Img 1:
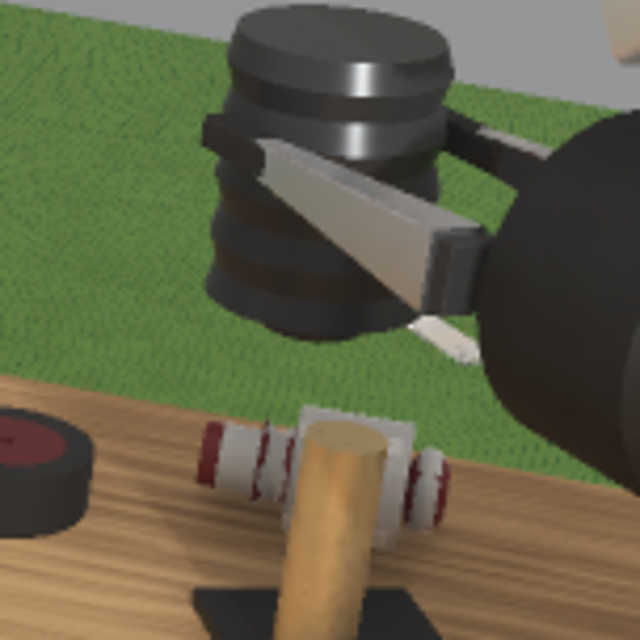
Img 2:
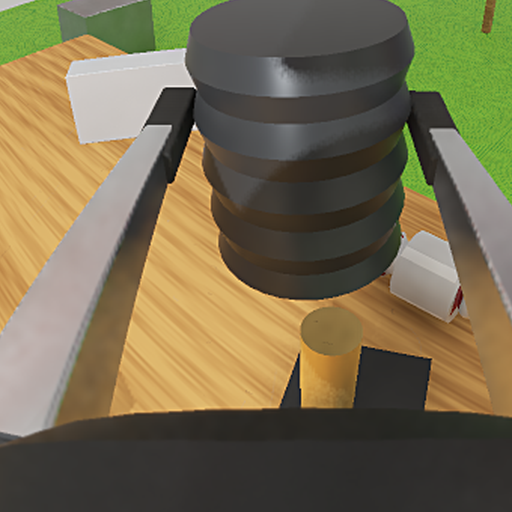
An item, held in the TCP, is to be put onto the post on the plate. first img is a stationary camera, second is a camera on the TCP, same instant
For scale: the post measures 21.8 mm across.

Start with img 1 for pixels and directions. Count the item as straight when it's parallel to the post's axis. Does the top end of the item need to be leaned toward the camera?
No
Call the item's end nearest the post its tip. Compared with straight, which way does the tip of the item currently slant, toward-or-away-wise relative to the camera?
Away from the camera
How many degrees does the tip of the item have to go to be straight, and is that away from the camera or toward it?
2°, toward the camera
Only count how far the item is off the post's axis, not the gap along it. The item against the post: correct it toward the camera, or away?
toward the camera
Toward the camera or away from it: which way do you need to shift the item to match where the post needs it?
Toward
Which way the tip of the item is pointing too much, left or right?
It points too much to the right.
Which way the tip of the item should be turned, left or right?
It should be turned to the left.
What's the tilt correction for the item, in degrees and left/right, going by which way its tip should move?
3° left
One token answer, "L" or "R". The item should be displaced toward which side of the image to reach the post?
R
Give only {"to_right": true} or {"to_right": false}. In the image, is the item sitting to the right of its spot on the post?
{"to_right": false}
